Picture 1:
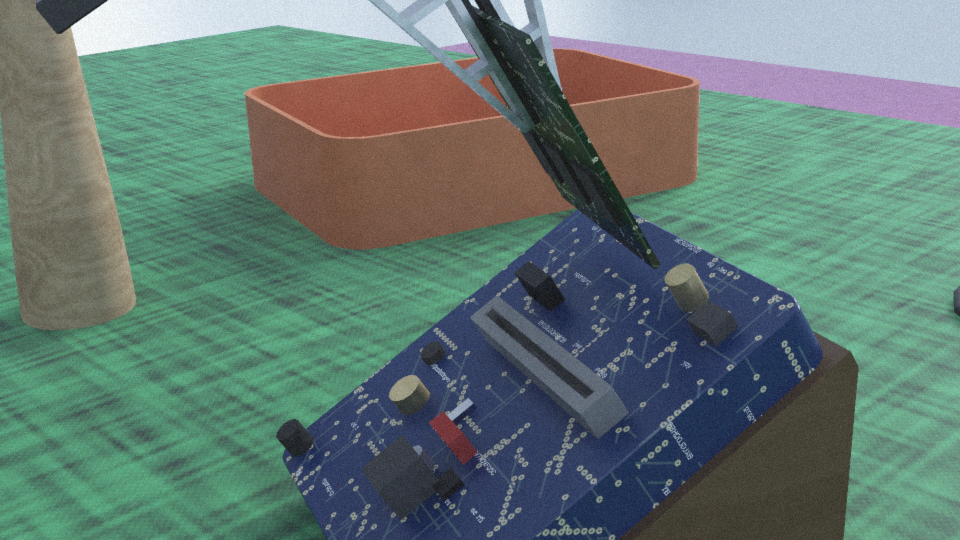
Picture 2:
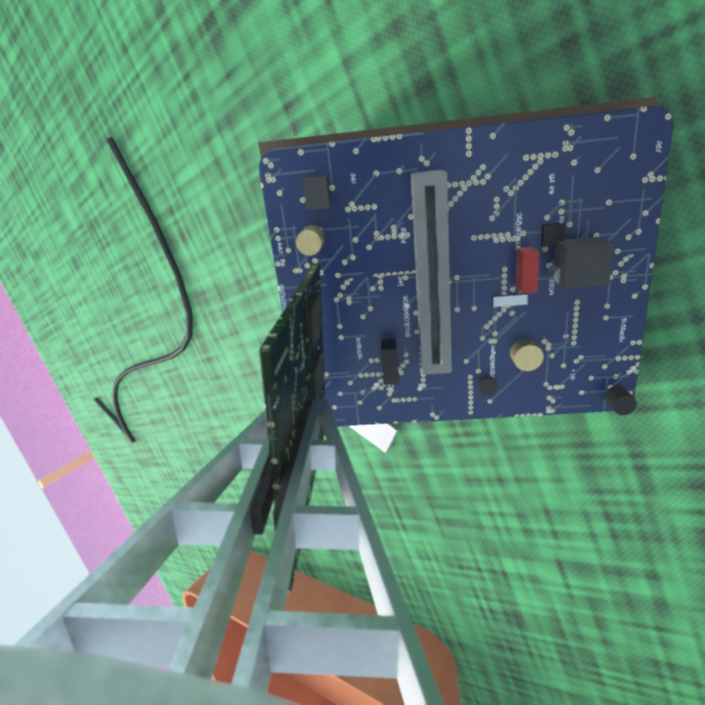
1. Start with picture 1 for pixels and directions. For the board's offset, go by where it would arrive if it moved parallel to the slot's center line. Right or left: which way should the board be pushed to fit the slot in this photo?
It should be pushed to the left.
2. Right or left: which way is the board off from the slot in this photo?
It's off to the right.
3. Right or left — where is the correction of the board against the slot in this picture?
Left
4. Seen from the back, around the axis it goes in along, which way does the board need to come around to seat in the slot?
Counterclockwise
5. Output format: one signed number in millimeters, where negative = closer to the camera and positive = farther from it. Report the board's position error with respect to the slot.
21.2
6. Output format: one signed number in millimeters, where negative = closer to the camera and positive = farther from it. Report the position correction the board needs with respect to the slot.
-21.2
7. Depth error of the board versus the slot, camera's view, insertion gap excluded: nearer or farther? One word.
farther
